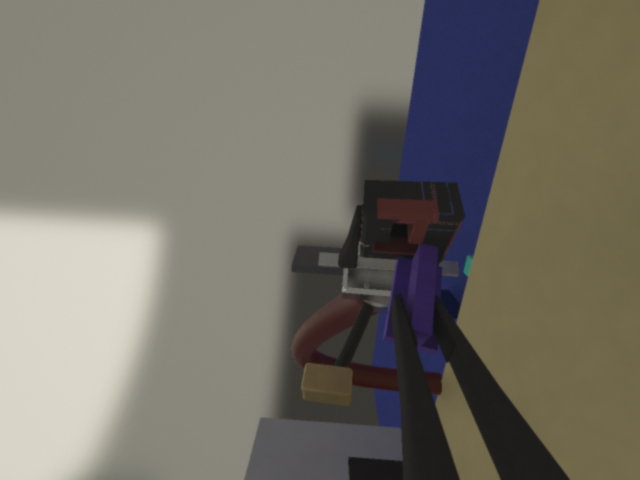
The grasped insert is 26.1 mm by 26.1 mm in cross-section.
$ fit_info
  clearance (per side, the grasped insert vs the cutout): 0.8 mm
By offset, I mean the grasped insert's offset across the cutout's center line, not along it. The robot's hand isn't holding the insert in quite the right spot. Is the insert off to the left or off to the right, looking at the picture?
It's off to the right.
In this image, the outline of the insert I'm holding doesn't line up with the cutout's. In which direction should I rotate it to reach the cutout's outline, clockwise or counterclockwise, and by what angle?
Counterclockwise, 4.0°.
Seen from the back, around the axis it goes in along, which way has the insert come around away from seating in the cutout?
Clockwise
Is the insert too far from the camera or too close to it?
Too far from the camera, by 14.1 mm.
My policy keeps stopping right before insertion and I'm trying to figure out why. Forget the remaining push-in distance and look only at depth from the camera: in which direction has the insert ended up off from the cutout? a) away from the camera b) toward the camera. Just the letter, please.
a
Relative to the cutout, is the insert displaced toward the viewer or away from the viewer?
Away from the viewer
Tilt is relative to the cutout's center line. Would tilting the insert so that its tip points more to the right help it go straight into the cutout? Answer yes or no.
no
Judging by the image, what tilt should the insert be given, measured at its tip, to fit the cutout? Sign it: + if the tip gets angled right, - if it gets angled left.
-9.5°
